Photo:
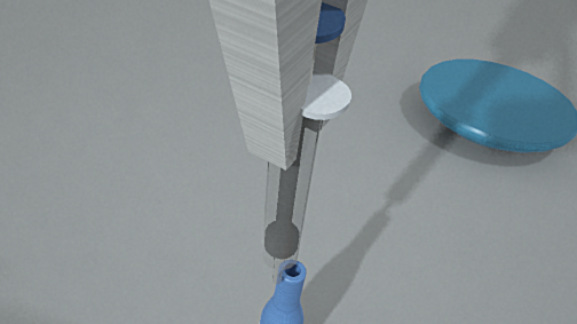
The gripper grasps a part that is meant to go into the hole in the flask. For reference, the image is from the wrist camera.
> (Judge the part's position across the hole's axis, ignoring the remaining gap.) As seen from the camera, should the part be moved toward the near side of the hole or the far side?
far
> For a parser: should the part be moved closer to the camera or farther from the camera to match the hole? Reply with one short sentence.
It should be moved farther from the camera.
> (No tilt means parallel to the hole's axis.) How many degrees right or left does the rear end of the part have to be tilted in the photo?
1.5° right.
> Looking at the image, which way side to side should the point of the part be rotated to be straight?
Left
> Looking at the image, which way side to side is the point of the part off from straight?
Right
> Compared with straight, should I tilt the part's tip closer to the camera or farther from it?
Closer to the camera.
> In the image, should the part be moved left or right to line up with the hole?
Right
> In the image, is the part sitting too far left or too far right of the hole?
Left
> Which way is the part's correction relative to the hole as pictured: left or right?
Right
